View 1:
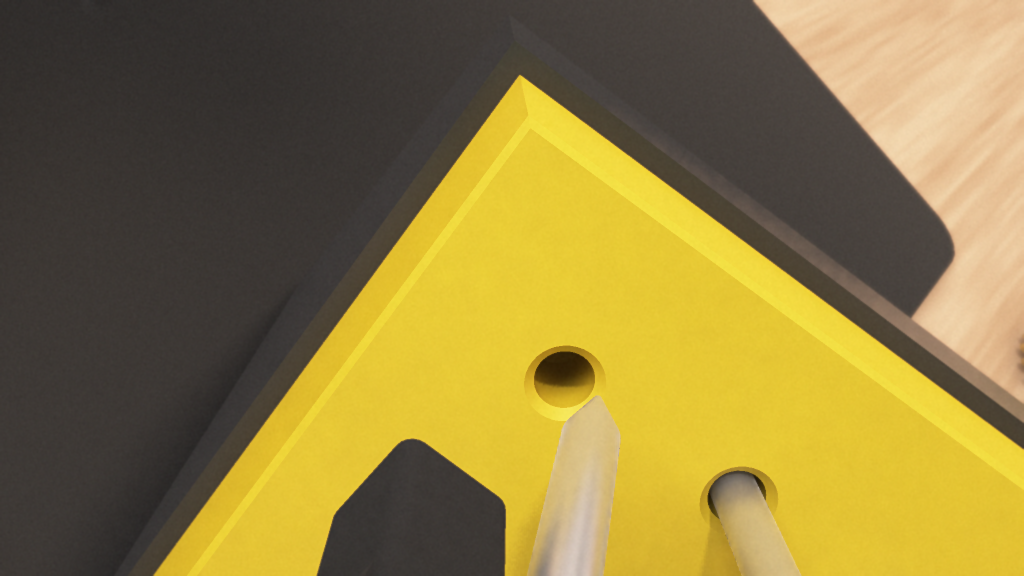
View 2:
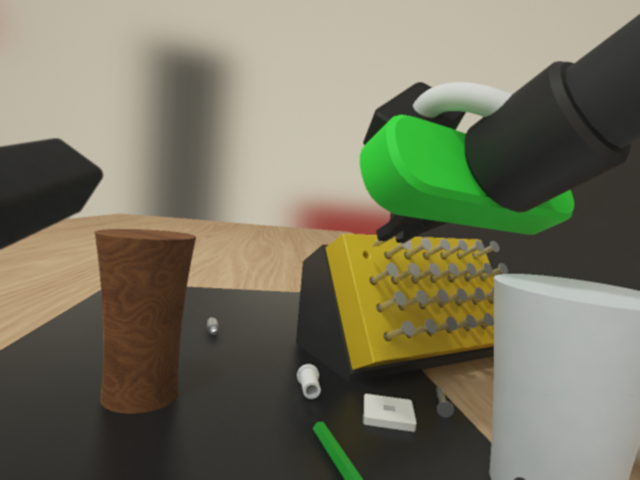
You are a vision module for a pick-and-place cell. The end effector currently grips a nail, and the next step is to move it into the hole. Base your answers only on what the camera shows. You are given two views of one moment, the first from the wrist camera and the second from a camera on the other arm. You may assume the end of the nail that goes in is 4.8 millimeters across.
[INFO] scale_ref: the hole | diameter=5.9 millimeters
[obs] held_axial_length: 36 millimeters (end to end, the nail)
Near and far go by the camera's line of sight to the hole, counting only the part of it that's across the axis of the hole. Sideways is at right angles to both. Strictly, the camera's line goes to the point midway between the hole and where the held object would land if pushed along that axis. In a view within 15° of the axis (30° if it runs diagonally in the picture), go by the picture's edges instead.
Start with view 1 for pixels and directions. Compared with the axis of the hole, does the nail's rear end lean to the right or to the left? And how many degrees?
10° left

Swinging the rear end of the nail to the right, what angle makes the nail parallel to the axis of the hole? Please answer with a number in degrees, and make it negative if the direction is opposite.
10

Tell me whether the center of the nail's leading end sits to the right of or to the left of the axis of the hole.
right

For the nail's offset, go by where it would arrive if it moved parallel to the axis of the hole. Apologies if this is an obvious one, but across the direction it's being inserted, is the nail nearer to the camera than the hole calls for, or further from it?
nearer
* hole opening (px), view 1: [565, 383]
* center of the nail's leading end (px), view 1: [597, 399]
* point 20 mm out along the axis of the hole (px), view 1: [582, 487]
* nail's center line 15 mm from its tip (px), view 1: [581, 488]
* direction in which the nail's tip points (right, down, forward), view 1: [0.15, -0.34, 0.93]
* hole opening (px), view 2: [366, 255]
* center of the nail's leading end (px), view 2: [372, 246]
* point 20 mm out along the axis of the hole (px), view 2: [381, 244]
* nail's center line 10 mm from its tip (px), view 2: [379, 242]
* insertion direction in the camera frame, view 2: [-0.48, 0.41, 0.78]
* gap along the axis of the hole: 0.95 cm
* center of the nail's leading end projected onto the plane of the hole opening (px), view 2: [365, 251]
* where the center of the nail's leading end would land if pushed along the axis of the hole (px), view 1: [588, 357]
